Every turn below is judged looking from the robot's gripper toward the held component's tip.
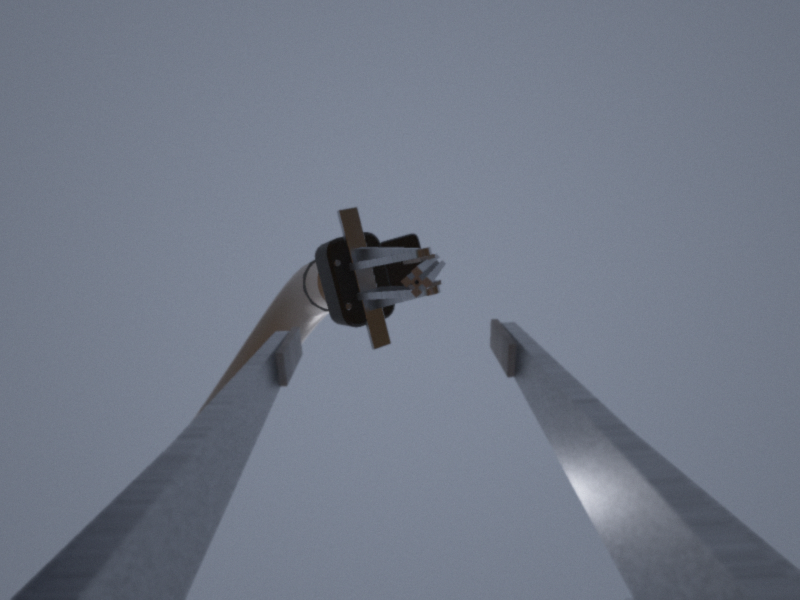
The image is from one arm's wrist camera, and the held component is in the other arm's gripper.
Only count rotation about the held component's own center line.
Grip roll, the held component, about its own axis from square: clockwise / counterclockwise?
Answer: clockwise

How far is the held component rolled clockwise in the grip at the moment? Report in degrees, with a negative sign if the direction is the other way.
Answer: 30
